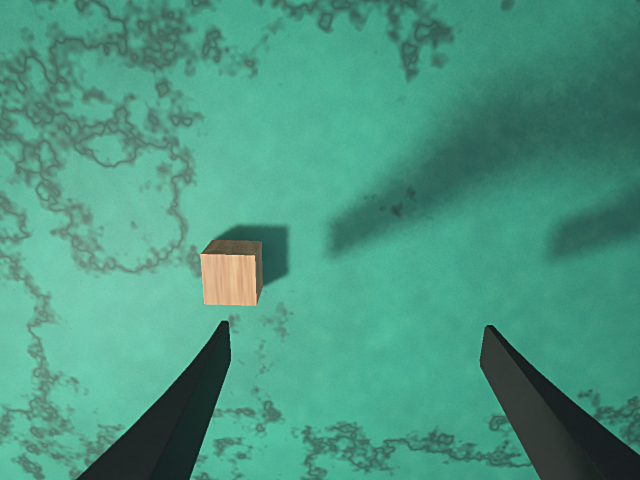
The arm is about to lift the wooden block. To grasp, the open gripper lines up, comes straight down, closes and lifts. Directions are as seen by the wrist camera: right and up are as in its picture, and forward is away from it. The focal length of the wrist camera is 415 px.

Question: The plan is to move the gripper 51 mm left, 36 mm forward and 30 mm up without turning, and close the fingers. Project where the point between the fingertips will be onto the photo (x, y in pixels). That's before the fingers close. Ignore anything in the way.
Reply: (231, 252)

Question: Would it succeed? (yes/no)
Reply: yes

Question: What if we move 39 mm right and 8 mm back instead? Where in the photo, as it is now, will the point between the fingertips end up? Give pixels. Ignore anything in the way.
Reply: (475, 347)

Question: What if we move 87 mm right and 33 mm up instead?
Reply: (603, 248)

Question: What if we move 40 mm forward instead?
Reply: (347, 320)

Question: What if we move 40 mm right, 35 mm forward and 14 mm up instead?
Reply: (441, 289)

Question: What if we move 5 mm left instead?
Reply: (342, 341)

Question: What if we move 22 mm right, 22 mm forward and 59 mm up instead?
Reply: (406, 182)

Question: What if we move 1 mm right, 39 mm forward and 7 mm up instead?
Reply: (351, 305)

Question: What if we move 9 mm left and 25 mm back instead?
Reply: (331, 363)
